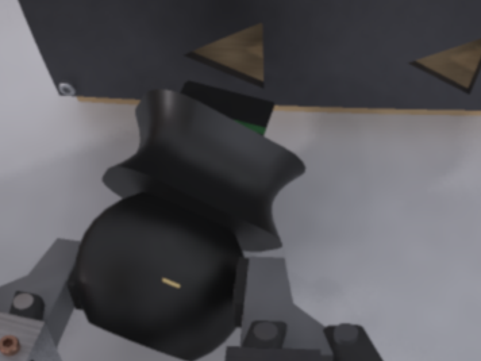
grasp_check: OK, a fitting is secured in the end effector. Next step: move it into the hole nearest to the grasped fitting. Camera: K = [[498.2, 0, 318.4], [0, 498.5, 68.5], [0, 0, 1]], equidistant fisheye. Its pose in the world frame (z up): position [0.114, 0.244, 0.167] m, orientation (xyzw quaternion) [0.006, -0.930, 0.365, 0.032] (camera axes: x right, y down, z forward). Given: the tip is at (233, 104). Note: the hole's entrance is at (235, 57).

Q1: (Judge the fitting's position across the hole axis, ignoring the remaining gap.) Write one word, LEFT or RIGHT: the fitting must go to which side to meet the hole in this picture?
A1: LEFT
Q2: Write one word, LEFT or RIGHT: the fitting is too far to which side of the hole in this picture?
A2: RIGHT
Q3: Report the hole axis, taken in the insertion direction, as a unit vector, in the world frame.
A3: [0.00, -1.00, 0.00]
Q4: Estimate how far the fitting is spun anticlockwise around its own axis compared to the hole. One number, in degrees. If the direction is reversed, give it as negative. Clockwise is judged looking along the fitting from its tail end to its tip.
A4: -29
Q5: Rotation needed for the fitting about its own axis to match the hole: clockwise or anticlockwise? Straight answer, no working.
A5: Anticlockwise
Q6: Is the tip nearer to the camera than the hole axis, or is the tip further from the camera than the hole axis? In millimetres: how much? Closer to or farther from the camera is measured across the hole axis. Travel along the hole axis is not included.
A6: 4 mm further
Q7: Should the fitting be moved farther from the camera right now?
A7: No
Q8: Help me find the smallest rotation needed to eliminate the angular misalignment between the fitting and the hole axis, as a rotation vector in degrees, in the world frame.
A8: [8, 0, 15]
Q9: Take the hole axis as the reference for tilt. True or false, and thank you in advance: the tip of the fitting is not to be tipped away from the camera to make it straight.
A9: False
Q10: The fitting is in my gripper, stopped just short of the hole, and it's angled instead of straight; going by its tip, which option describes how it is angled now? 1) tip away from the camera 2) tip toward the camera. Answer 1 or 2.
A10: 2
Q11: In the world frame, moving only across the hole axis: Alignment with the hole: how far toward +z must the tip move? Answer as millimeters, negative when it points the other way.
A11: +4
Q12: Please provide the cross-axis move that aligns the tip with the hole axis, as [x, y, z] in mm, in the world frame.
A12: [0.4, 0.0, 4.2]
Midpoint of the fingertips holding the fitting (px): (166, 264)
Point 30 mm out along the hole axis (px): (224, 146)
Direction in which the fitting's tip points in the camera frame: [0.25, -0.78, 0.57]
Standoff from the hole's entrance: 14 mm
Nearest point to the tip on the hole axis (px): (230, 94)
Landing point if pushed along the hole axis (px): (238, 67)
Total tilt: 17 deg
